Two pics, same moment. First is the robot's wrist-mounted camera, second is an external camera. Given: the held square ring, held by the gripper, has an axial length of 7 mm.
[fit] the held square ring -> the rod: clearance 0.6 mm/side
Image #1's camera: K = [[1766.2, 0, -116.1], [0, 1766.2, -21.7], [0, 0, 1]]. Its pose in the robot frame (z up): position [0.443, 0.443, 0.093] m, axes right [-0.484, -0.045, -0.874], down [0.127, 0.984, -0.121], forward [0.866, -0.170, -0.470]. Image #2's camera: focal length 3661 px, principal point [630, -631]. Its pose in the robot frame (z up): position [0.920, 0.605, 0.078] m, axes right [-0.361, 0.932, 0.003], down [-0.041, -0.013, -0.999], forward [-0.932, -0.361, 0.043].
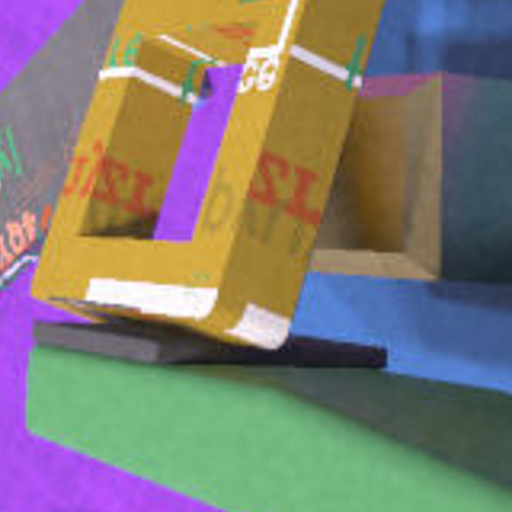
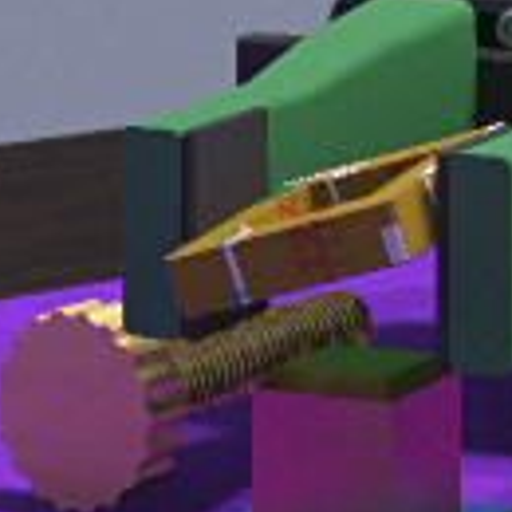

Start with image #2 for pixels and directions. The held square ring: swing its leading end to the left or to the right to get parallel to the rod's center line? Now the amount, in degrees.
left, 19°
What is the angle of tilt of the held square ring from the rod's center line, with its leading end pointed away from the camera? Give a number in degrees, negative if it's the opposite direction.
-2
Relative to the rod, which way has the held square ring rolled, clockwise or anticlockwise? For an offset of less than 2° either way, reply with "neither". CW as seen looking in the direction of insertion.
neither
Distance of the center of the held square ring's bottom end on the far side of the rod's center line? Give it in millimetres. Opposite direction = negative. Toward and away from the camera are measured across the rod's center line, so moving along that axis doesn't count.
-0.4
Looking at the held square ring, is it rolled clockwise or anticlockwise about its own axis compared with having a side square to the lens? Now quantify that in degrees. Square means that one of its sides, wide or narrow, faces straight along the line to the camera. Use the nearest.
clockwise, 32°
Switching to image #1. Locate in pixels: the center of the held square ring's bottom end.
[233, 163]
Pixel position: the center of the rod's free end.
[348, 173]
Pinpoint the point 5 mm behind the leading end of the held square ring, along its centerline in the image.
[182, 140]
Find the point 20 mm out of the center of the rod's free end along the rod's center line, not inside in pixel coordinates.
[157, 156]
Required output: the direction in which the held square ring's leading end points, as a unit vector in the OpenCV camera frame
[0.87, 0.40, 0.29]
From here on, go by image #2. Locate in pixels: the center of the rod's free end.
[358, 360]
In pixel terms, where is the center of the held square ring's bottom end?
[357, 250]
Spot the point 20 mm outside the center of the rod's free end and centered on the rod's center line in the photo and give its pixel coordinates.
[359, 175]
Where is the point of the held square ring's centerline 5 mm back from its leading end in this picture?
[342, 206]
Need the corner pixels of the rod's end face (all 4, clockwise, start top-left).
[278, 367], [333, 343], [436, 353], [384, 378]
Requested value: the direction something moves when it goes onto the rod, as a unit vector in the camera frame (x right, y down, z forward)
[0.00, 1.00, -0.04]
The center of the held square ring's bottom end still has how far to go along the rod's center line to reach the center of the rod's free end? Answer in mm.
12.0 mm
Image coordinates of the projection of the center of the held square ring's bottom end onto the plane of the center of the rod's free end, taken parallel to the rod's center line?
[356, 361]
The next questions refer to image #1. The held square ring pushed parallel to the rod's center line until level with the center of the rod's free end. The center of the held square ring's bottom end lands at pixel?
[344, 173]
